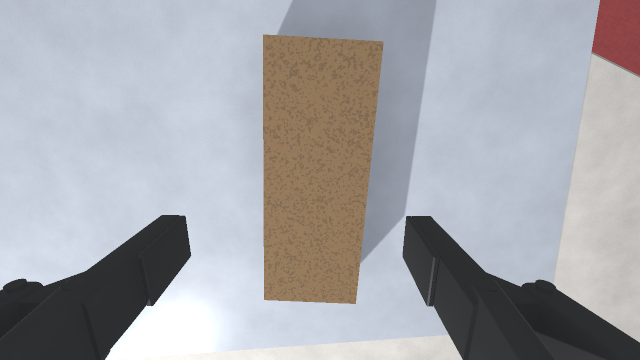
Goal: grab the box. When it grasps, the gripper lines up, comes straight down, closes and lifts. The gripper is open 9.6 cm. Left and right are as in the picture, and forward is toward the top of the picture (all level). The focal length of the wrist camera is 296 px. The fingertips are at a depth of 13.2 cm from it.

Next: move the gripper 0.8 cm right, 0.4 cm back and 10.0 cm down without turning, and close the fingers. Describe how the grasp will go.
It's held firmly, and lifts cleanly.
